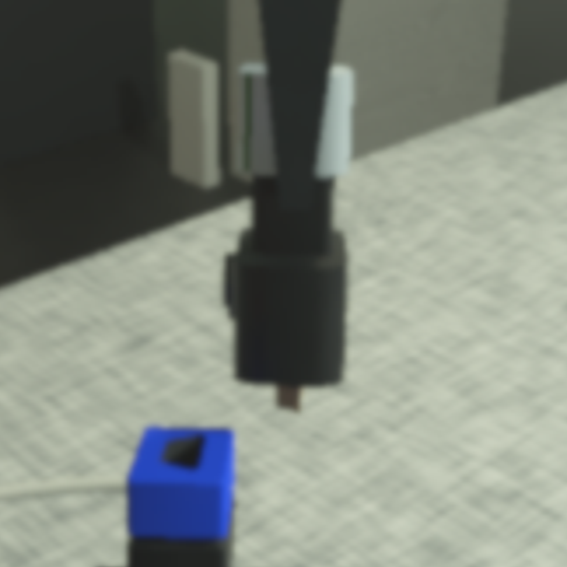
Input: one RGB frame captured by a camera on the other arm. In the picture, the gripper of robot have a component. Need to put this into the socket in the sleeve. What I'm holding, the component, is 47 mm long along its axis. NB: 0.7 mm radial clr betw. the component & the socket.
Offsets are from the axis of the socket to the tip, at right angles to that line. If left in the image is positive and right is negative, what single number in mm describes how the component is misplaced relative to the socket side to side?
-14.3 mm
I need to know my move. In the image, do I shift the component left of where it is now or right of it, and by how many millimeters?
Left of it, 14.3 mm
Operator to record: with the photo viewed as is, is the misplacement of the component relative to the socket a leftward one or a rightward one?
Rightward
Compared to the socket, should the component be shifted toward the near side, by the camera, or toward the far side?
Toward the near side, 20.1 mm.
